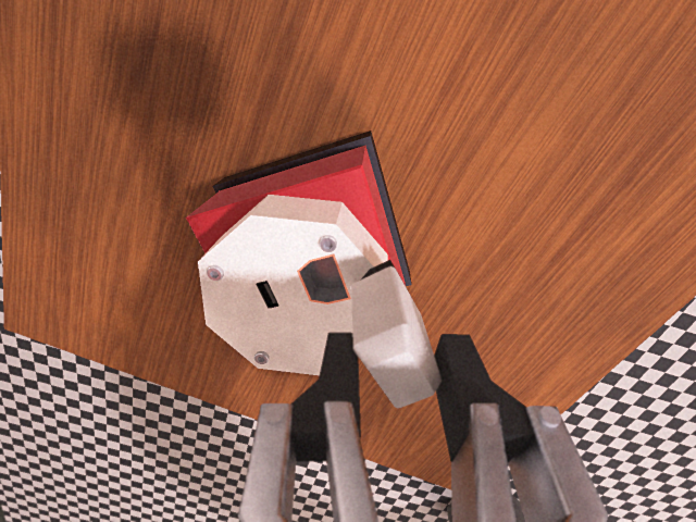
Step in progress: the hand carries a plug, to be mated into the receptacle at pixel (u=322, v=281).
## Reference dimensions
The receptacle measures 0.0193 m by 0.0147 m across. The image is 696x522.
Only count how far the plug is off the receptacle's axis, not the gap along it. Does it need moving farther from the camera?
Yes.

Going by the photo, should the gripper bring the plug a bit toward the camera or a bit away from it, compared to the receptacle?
A bit away from the camera, 2.4 mm.

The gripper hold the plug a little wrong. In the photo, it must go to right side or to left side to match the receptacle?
Left side

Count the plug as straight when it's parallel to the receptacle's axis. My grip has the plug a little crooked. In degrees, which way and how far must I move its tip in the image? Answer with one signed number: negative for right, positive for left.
-5.4°

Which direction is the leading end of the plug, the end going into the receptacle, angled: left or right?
left

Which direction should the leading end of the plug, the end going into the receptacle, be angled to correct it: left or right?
right

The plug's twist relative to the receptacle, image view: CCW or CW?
CCW
